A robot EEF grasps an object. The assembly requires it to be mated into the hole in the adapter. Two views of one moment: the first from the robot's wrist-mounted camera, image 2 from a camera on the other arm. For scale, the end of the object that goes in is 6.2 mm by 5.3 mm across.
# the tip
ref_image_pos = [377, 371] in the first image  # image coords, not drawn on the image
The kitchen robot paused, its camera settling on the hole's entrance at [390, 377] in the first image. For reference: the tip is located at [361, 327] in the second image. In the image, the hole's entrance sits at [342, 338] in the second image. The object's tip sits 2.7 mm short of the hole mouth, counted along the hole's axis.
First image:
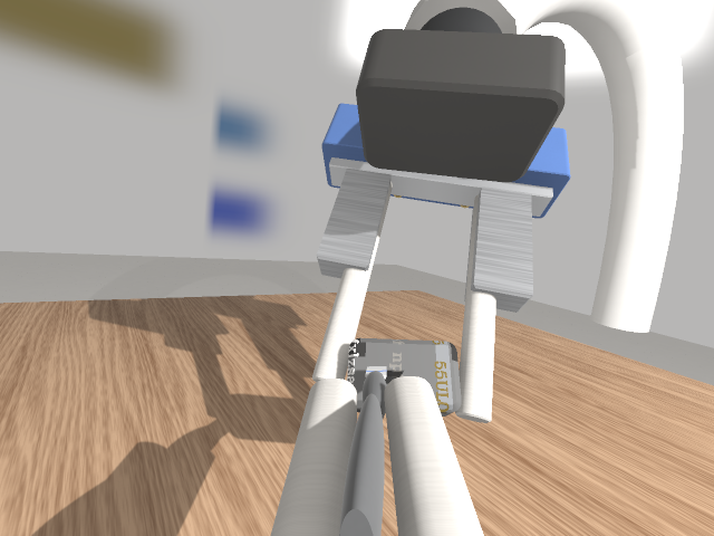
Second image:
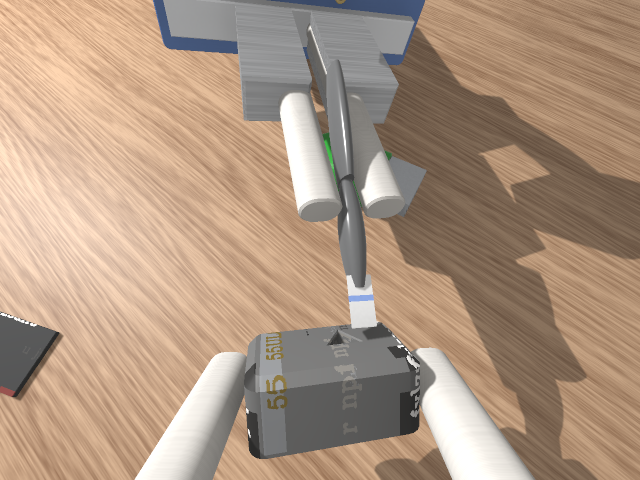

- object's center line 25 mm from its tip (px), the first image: [374, 396]
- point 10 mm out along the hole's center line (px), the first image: [392, 371]
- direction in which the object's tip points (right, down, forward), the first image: [0.09, 0.06, 0.99]
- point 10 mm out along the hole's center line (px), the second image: [341, 297]
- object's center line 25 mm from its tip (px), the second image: [350, 226]
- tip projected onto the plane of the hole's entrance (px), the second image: [362, 338]
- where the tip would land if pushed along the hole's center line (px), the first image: [377, 373]

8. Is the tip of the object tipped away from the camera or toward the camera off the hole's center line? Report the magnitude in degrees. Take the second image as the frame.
25 degrees toward

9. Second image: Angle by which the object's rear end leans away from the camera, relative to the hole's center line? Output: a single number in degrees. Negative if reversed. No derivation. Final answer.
25

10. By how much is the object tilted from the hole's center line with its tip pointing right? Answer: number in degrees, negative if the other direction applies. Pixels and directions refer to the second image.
5

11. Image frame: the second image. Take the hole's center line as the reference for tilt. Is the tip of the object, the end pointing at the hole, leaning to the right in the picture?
Yes

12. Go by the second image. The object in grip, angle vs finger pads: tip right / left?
left

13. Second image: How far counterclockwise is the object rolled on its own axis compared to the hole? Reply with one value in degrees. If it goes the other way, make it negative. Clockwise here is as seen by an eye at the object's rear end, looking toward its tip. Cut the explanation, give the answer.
4

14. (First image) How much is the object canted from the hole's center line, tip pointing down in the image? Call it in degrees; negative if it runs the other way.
-25

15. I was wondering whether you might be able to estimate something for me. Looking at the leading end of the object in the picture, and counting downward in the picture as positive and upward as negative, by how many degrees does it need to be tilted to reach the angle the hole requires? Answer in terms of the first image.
+25°
